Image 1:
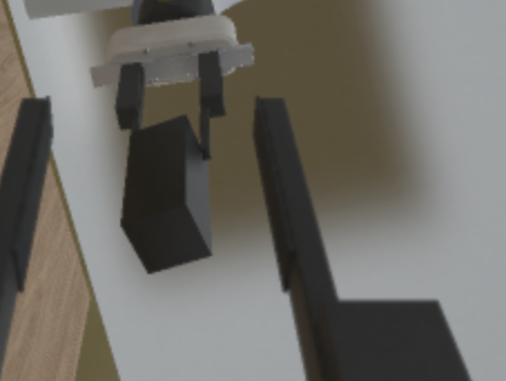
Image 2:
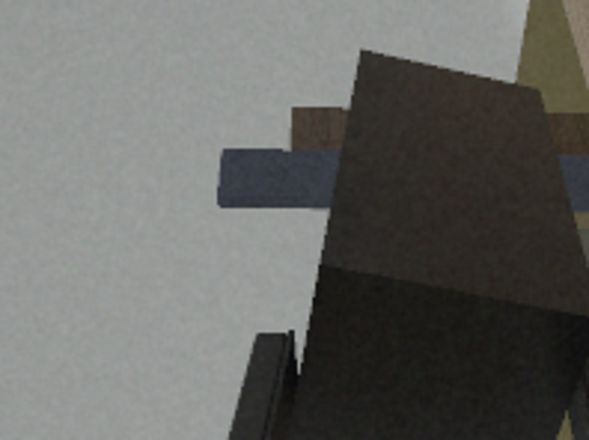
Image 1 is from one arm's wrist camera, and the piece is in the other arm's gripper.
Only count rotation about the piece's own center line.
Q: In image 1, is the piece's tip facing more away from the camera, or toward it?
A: toward

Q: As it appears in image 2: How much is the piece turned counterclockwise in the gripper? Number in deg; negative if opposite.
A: -12.7
